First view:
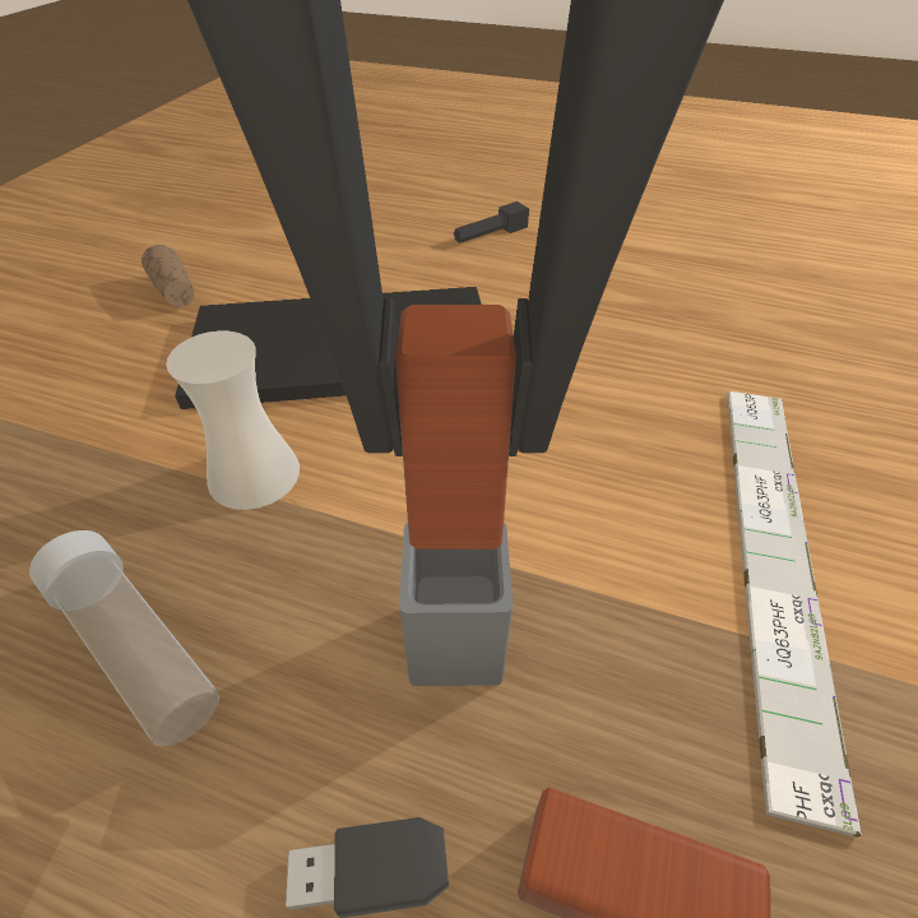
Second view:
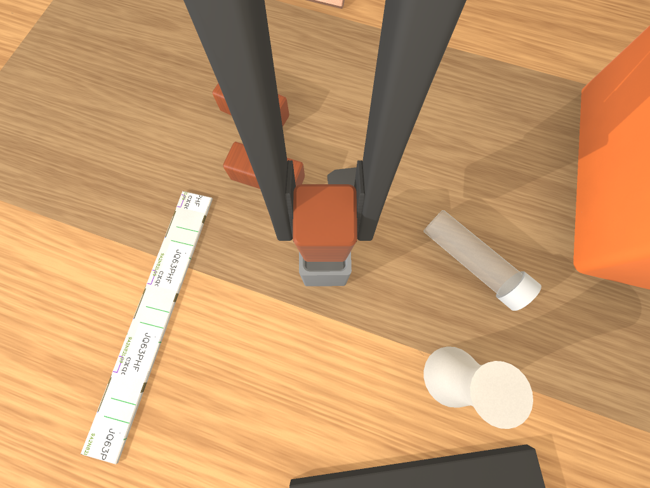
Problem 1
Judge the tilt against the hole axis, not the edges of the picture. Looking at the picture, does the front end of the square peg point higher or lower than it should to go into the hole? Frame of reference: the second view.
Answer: higher

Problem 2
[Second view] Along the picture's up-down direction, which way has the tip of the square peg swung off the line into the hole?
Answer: Upward
